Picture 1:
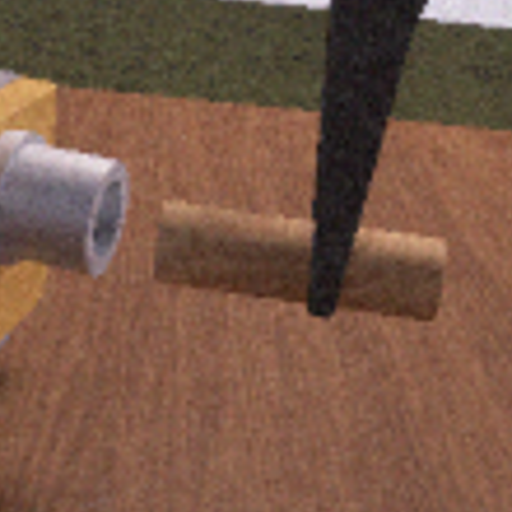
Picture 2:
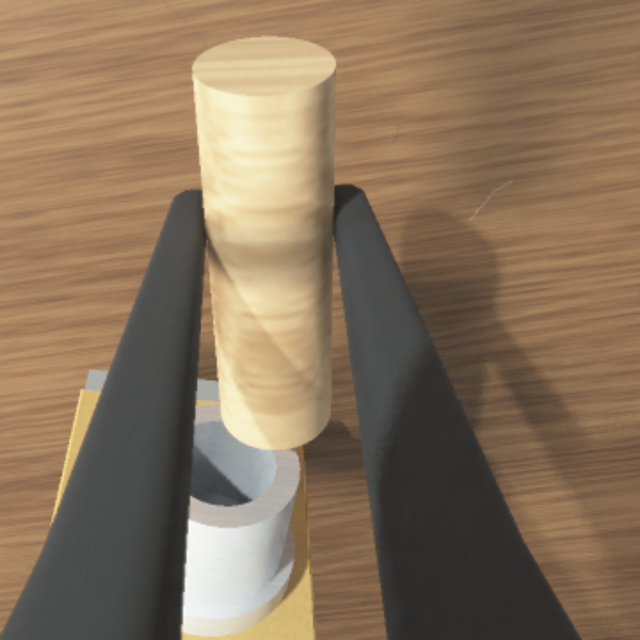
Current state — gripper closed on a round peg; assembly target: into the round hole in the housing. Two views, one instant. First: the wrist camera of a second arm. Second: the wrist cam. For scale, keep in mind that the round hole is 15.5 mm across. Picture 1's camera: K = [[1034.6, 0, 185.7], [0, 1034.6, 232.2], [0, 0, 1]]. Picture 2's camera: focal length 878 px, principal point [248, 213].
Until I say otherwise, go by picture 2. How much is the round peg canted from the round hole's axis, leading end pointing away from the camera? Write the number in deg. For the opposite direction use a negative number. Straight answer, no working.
2
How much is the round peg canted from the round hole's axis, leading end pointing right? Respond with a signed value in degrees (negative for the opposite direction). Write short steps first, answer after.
Leading end at [275, 407]
50 mm back along its center line: [263, 66]
If it were straight, that would be at [343, 68]
The difference has a component of 78.4 px left
At about 9.57 px/mm, that's 78.4 / 9.57 = 8.2 mm
Its rear end leans asin(8.2 / 50) = 9° that way, so its leading end points right
So: 9
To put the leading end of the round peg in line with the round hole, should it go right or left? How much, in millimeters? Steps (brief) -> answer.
Leading end at [275, 407], round hole at [222, 461]
Gap along the axis ≈ 12.3 mm
Pushed straight in, it lands at [263, 468]
Its miss has a component of 41.6 px right
Scale that way ≈ 6.98 px/mm
Offset = 41.6 / 6.98 = 6.0 mm
So: Left, 6.0 mm
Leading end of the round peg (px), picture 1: [160, 241]
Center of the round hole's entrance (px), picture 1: [108, 219]
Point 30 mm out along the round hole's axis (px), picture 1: [260, 252]
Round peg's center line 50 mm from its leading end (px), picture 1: [435, 280]
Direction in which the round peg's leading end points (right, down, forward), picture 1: [-0.99, -0.14, 0.07]
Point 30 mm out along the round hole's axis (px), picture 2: [248, 298]
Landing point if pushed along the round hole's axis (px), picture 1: [97, 227]
